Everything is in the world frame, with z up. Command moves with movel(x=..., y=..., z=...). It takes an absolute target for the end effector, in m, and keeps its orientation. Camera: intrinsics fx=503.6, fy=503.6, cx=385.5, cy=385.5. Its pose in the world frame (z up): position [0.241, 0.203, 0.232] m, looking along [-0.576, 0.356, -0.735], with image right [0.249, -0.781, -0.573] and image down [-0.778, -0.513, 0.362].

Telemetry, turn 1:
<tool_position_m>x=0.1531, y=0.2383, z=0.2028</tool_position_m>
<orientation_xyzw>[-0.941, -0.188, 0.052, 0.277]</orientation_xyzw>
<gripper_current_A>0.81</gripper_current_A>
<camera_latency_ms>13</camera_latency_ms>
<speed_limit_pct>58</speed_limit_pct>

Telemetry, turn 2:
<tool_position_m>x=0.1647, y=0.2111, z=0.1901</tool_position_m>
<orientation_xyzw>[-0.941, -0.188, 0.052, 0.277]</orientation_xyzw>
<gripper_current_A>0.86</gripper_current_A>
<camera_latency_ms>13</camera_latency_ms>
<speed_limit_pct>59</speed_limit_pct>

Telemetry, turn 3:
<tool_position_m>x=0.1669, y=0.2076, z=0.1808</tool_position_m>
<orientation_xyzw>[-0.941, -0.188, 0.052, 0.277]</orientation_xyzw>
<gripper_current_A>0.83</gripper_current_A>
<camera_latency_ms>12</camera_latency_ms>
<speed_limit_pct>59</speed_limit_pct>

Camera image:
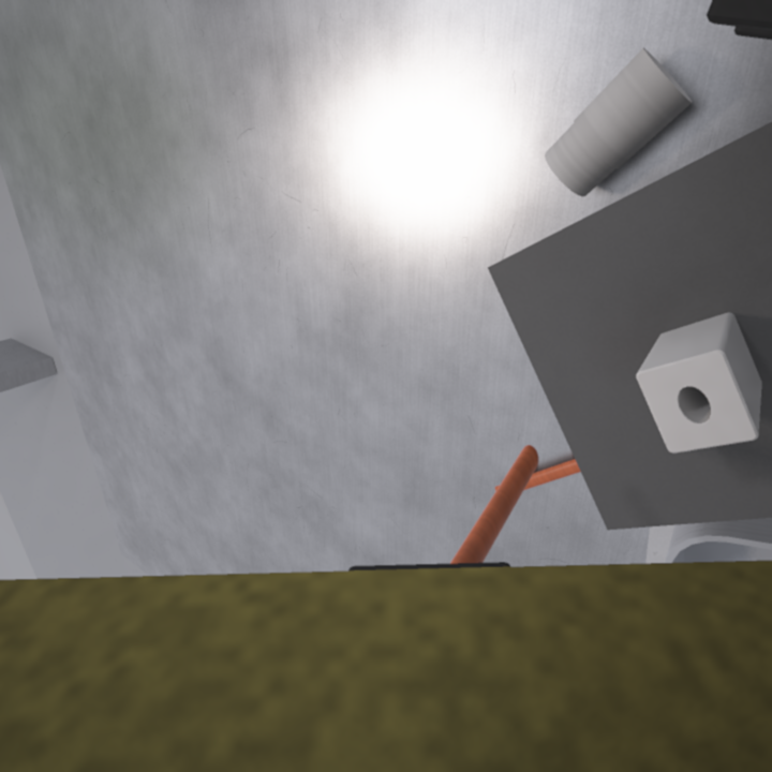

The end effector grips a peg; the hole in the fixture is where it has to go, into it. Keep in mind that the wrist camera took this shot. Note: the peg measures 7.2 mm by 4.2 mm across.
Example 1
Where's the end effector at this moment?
x=0.1669, y=0.2076, z=0.1808

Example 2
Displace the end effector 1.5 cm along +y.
movel(x=0.1669, y=0.2226, z=0.1808)

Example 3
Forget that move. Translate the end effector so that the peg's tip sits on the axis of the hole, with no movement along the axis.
movel(x=0.1943, y=0.1863, z=0.1808)

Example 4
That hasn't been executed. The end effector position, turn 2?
x=0.1647, y=0.2111, z=0.1901
